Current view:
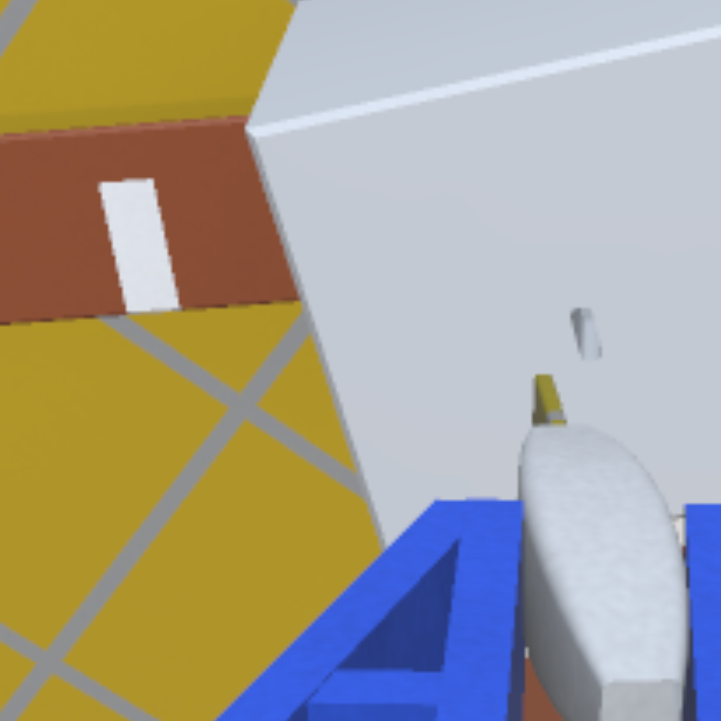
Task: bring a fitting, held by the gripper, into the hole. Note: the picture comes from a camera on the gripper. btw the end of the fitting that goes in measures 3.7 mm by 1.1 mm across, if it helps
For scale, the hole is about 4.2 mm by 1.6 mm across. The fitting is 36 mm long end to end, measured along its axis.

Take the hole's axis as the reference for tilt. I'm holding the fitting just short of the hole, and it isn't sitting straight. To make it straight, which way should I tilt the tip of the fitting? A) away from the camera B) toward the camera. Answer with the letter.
A

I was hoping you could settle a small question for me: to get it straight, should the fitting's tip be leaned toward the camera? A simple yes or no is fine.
No

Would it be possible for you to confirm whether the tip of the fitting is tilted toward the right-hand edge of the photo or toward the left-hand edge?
It is tilted toward the left-hand edge.

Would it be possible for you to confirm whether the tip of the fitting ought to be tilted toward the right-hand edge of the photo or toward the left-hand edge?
It ought to be tilted toward the right-hand edge.

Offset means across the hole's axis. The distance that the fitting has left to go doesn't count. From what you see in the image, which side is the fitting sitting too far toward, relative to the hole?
The left

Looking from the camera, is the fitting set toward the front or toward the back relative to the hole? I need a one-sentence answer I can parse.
It is set toward the front.

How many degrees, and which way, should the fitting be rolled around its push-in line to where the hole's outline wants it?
17° counterclockwise.

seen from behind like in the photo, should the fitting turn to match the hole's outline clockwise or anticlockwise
anticlockwise
